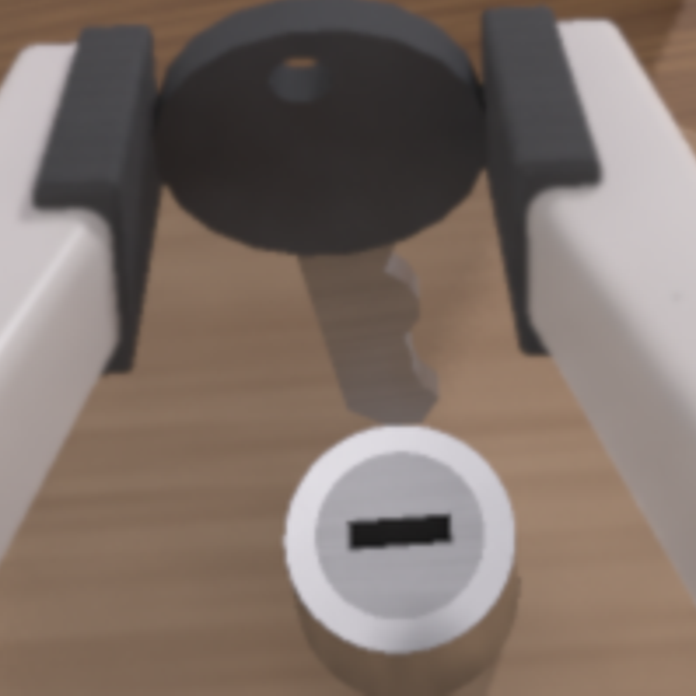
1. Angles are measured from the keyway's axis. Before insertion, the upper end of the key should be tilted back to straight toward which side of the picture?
Right
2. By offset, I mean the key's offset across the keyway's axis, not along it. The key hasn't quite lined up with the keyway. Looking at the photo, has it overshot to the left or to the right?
It has overshot to the right.
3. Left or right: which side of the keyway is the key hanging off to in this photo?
right
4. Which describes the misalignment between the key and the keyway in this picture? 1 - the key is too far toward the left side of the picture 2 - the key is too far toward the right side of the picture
2
